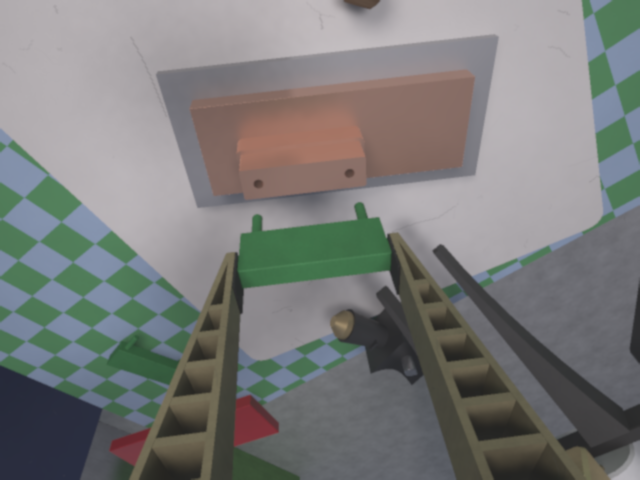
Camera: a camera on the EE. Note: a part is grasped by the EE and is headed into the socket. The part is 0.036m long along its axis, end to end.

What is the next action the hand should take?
It's lined up and straight, so slide it straight in.

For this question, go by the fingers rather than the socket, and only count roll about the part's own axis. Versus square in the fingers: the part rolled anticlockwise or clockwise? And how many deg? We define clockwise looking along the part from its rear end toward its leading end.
0.0 deg

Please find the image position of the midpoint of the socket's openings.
(304, 178)

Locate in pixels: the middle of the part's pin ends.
(308, 211)

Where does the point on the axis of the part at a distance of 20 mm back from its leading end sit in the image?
(312, 241)

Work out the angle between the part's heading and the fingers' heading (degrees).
0.0 deg

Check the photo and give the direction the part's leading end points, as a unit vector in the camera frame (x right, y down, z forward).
[-0.09, -0.62, 0.78]

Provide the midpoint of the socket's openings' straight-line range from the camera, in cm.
20.2 cm

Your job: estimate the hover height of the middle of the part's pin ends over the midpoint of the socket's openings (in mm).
26.4 mm

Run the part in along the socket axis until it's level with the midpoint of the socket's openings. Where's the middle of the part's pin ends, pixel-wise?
(304, 178)

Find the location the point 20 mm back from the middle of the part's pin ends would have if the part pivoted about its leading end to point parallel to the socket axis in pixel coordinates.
(312, 241)
